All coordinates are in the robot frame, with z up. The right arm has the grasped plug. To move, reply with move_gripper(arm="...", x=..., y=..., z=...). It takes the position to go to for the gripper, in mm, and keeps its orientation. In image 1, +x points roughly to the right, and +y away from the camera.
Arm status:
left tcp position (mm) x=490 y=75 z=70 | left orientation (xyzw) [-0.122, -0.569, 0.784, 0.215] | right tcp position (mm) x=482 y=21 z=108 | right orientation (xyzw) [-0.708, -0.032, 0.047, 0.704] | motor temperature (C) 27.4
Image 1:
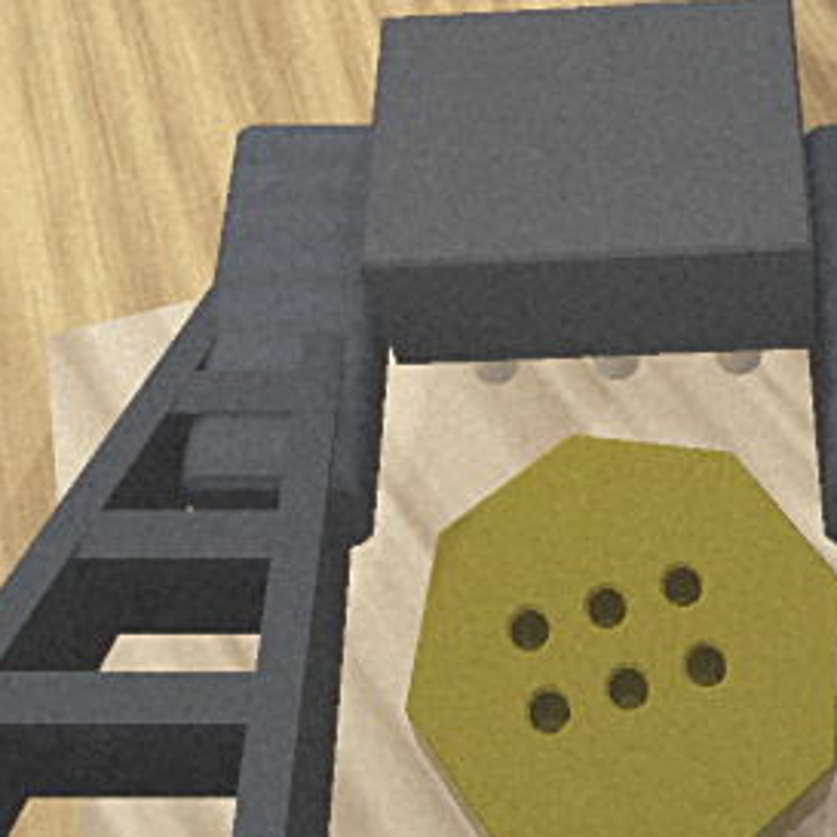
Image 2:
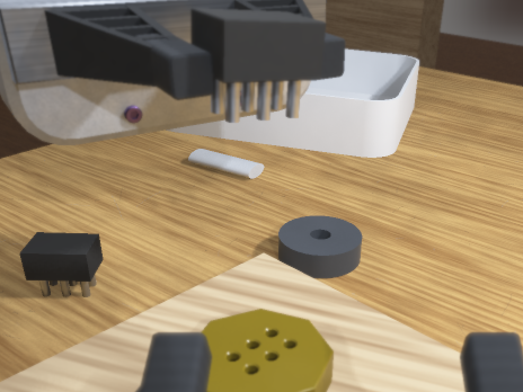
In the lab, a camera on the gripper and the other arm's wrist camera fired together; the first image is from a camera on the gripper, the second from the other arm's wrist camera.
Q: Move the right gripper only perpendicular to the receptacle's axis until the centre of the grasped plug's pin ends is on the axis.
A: move_gripper(arm="right", x=481, y=21, z=108)
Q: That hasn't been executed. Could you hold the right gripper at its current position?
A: move_gripper(arm="right", x=482, y=21, z=108)
